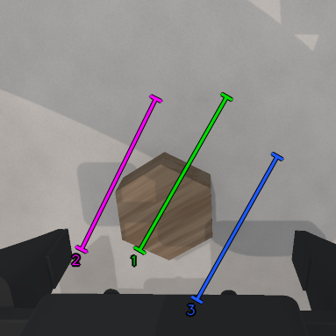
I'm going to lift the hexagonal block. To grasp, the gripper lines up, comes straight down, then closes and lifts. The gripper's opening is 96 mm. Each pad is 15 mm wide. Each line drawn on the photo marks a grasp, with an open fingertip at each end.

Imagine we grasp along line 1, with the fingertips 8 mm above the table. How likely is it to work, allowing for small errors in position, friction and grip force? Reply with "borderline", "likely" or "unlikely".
likely
